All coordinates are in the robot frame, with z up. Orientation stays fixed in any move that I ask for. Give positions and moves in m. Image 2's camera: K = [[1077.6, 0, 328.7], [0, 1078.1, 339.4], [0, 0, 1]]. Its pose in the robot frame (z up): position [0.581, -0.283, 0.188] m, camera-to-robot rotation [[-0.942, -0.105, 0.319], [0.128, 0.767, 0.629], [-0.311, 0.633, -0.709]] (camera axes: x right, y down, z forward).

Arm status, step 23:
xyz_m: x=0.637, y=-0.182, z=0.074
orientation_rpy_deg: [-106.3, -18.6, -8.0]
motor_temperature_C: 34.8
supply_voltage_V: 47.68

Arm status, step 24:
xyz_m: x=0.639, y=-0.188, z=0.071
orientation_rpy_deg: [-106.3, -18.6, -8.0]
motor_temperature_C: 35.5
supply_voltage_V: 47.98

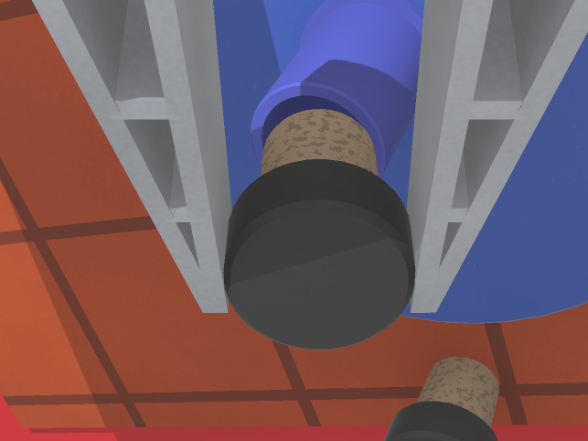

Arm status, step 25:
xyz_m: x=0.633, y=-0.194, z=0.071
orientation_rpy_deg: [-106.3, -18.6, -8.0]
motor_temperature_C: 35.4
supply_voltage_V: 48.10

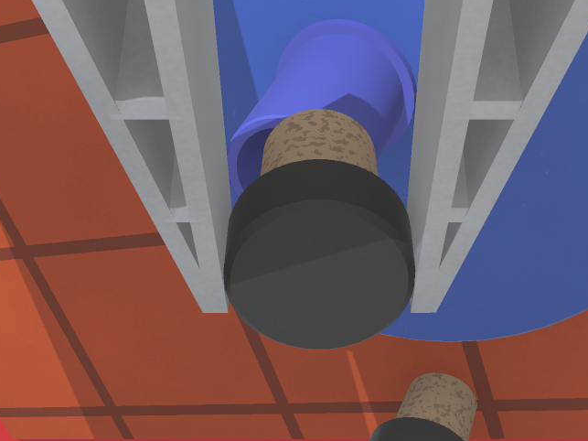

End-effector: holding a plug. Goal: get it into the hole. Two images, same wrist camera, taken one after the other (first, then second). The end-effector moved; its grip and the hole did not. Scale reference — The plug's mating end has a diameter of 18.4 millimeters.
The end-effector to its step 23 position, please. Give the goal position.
x=0.637, y=-0.182, z=0.074
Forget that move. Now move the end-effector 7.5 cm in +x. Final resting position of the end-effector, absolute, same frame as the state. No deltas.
x=0.708, y=-0.194, z=0.071
